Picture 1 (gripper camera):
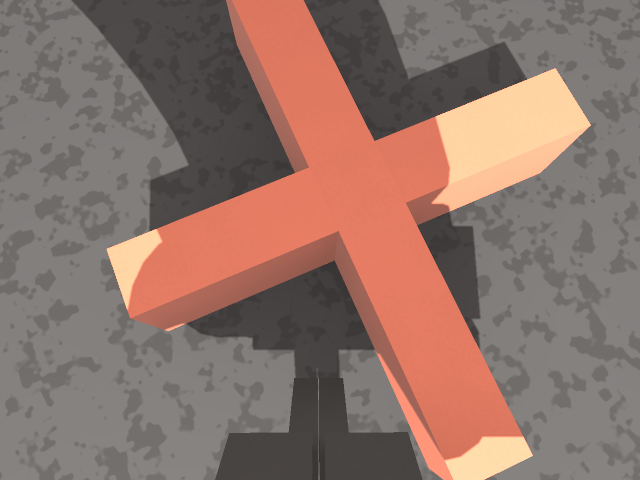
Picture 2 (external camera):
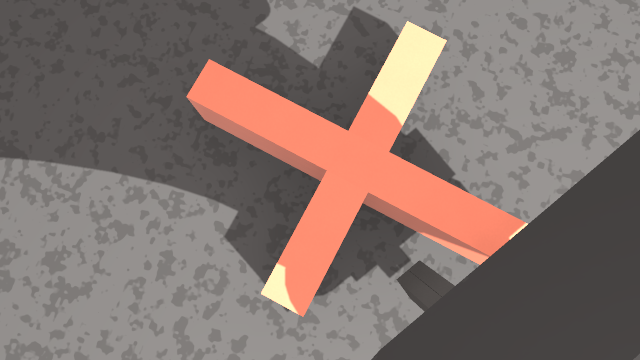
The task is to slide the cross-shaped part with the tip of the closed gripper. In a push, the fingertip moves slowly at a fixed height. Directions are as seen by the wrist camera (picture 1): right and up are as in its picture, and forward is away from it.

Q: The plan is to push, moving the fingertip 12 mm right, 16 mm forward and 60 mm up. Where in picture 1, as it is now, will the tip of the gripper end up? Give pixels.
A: (362, 168)

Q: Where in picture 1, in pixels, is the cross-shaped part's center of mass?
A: (352, 205)

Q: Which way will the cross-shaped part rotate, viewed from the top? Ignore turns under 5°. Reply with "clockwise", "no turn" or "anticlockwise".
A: no turn

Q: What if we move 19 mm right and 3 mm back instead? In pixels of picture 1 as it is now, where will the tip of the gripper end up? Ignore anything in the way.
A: (394, 399)
